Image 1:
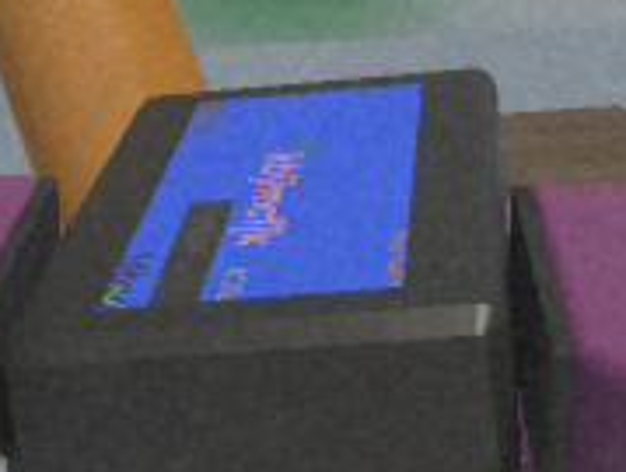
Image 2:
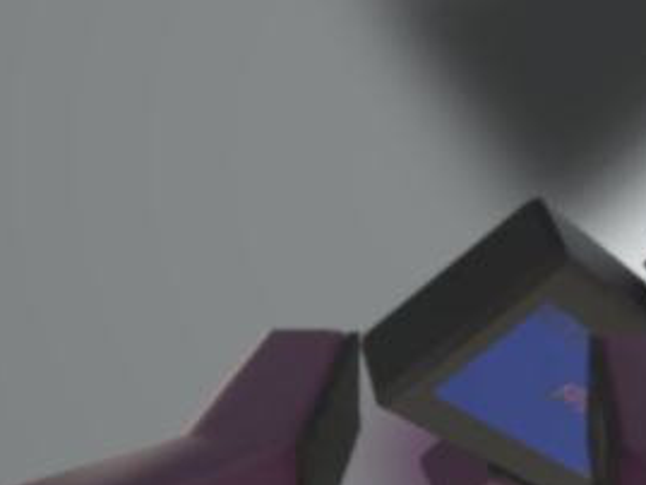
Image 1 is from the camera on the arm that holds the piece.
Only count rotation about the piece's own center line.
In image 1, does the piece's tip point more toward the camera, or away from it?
Away

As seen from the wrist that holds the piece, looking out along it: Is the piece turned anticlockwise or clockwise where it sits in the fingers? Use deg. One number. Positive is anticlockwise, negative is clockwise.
+7

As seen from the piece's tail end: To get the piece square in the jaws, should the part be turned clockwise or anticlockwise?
Clockwise
